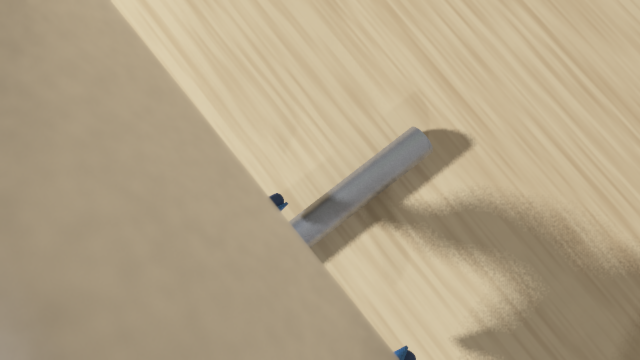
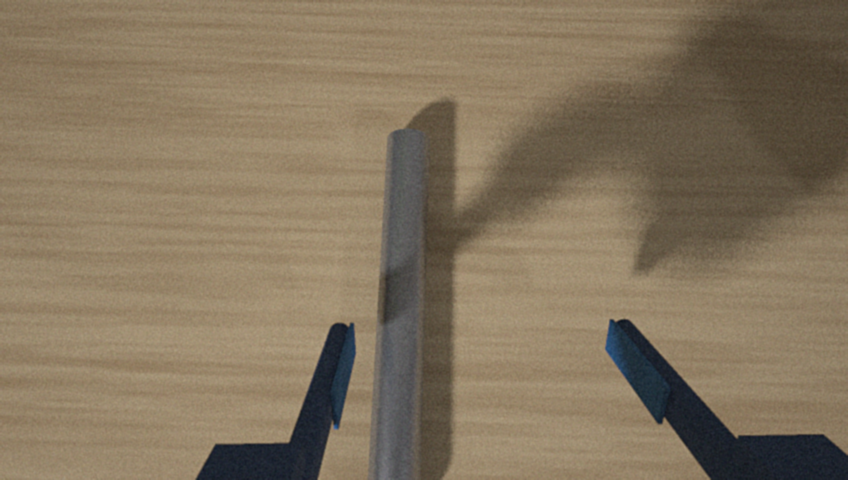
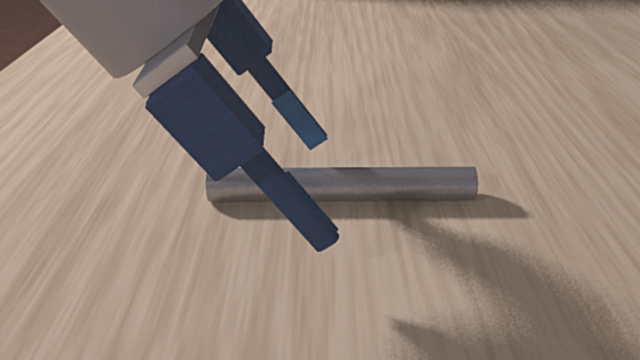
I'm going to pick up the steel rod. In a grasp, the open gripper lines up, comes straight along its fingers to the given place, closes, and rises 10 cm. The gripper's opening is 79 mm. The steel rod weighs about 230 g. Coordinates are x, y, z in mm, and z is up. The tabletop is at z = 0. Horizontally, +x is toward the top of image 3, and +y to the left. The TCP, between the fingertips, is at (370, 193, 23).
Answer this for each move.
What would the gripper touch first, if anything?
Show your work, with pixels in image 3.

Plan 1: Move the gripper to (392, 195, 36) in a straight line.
Path of the gripper's tip: (322, 184) to (318, 137)
Height above the table: 23 mm to 36 mm
Nothing is in the way.
Answer: Nothing
